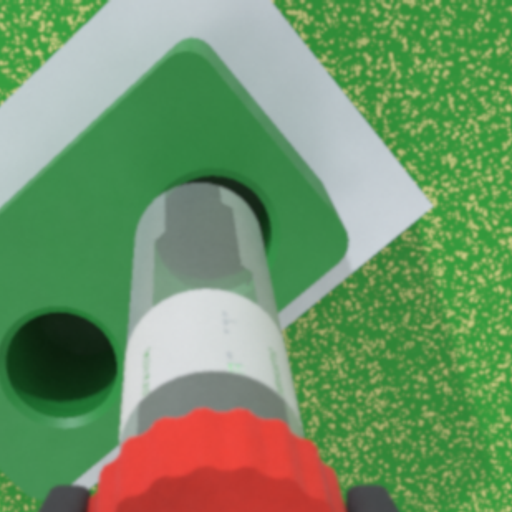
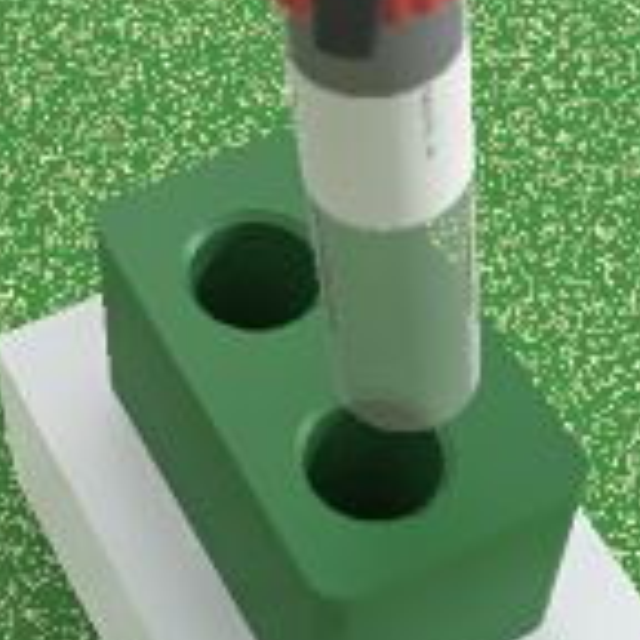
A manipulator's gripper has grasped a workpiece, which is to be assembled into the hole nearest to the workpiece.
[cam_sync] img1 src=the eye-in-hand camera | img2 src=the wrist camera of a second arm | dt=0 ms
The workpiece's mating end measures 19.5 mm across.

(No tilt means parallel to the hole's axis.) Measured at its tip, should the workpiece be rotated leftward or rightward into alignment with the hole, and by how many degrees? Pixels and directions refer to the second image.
Leftward, 7°

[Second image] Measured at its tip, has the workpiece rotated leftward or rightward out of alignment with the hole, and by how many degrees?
Rightward, 7°

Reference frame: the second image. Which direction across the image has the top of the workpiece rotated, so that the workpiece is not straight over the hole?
Left

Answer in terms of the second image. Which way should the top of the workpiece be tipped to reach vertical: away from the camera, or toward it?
away

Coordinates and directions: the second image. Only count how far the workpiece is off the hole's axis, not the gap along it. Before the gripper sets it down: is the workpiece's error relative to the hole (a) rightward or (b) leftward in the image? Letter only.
a

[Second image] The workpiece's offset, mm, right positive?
3.0 mm

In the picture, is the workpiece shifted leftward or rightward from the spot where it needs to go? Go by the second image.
It's shifted rightward.

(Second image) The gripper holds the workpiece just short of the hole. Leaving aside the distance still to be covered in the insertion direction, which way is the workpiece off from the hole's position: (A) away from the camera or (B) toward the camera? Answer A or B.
A

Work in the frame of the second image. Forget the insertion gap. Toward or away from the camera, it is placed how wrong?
Too far away from the camera

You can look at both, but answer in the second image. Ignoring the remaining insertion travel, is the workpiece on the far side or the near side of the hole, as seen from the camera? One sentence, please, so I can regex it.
It is on the far side.
